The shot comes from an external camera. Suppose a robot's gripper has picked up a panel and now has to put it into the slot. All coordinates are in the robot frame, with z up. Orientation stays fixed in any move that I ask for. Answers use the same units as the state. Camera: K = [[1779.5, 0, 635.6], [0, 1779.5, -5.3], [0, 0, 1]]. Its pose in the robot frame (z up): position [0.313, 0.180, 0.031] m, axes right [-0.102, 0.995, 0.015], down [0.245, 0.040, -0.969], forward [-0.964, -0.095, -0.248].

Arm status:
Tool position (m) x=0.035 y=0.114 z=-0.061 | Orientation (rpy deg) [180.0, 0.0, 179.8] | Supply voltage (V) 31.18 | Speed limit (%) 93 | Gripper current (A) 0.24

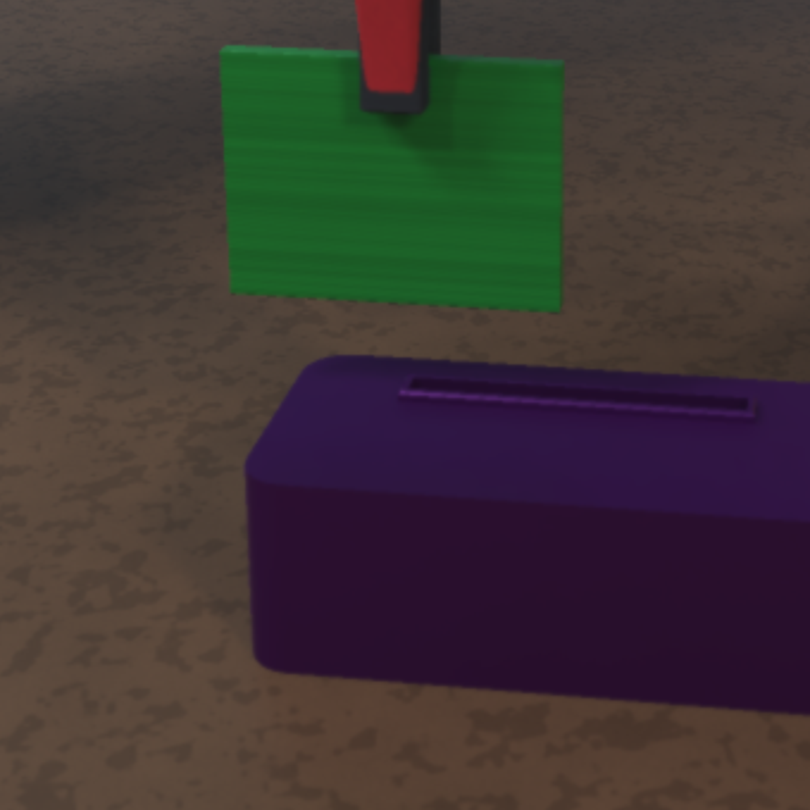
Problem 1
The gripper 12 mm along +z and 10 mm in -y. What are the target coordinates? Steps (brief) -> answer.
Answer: Now at x=0.035 y=0.114 z=-0.061
Move by x=0.000 y=-0.010 z=0.012
x: 0.035 + 0.000 = 0.035
y: 0.114 - 0.010 = 0.104
z: -0.061 + 0.012 = -0.049
Answer: x=0.035 y=0.104 z=-0.049
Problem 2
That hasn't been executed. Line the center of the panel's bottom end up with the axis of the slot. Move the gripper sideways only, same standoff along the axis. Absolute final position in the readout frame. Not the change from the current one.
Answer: x=0.035 y=0.146 z=-0.061
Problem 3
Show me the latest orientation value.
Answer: [180.0, 0.0, 179.8]
